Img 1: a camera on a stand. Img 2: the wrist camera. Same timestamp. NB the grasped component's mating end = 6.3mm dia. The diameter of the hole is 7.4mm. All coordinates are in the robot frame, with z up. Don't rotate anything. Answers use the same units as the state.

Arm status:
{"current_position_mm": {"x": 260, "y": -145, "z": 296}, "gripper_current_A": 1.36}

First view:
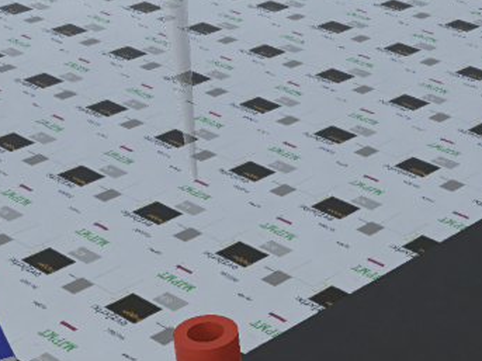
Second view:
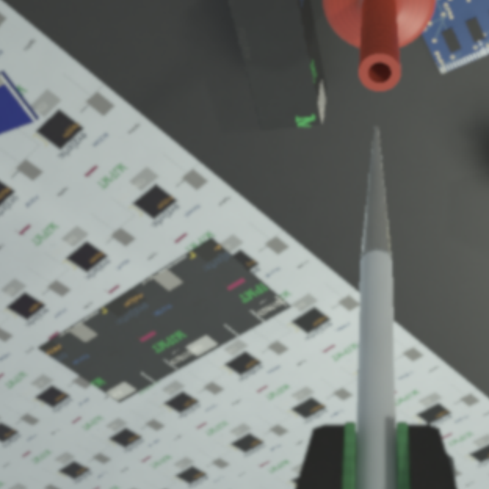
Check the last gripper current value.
1.36 A
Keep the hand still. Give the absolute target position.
{"x": 260, "y": -145, "z": 296}
